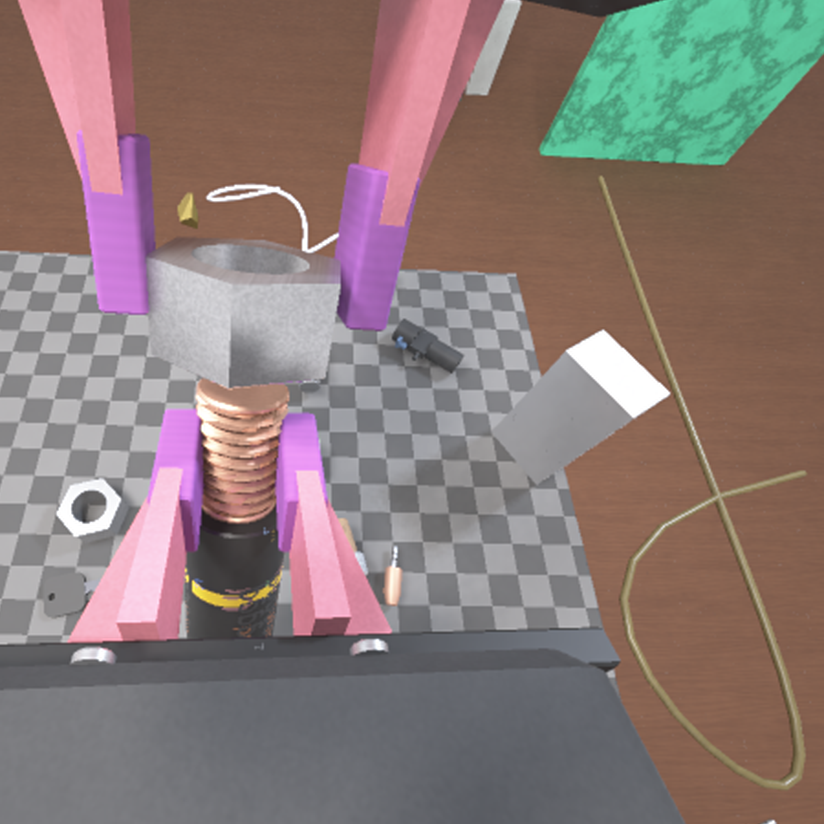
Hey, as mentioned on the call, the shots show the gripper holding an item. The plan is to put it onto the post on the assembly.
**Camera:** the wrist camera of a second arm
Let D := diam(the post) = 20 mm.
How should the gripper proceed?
It's lined up and straight, so slide it straight on.
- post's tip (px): (243, 386)
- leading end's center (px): (246, 348)
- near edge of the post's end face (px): (242, 407)
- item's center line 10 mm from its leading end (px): (249, 298)
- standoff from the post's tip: 8 mm
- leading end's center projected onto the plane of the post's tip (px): (244, 386)
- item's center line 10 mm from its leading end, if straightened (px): (249, 297)
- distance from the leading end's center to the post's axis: 0 mm
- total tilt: 1 degree
